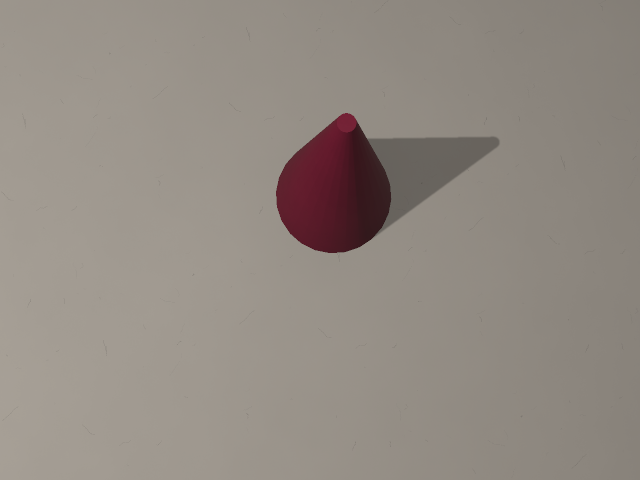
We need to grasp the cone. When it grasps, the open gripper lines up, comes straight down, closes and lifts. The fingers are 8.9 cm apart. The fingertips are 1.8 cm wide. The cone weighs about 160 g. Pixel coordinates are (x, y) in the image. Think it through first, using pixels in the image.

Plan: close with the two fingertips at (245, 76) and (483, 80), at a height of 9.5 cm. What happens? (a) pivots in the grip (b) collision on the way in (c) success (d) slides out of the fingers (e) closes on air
Way in: clear.
Between the pads: nothing. They close 0.8 cm to the side of it.
Answer: e
